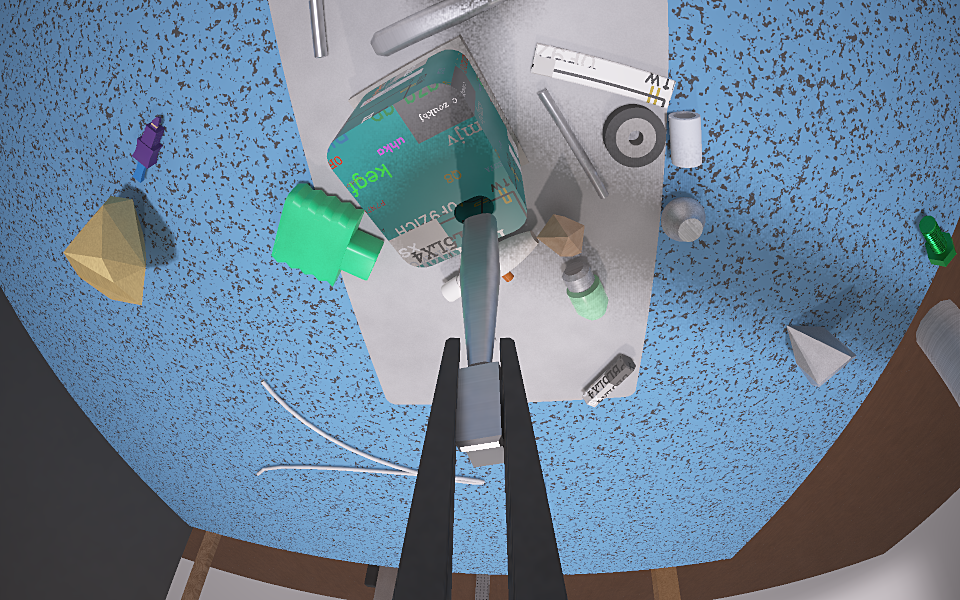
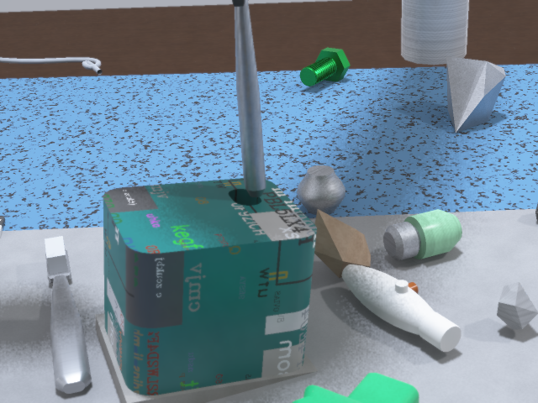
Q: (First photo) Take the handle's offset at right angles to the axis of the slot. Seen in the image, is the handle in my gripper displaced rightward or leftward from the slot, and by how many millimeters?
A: Rightward, 2.7 mm
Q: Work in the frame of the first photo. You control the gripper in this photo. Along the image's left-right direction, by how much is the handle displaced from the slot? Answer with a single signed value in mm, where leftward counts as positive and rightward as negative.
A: -2.7 mm
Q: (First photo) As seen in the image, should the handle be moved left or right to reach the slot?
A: Left
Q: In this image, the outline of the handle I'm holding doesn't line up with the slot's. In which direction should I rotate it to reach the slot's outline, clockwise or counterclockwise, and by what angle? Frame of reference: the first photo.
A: Counterclockwise, 13°.
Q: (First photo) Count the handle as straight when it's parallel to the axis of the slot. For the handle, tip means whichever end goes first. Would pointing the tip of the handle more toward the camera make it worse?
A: No
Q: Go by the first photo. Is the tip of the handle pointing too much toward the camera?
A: No
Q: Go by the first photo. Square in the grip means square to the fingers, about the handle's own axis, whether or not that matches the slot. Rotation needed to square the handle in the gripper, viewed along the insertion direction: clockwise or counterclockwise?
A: Clockwise
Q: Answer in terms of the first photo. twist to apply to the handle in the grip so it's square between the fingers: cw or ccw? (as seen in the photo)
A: cw
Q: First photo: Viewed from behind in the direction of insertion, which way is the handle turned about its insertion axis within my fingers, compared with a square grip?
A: Anticlockwise
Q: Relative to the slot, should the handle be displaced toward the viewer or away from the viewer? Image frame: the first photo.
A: Toward the viewer
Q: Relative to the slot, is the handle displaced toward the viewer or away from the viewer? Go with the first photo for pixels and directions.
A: Away from the viewer
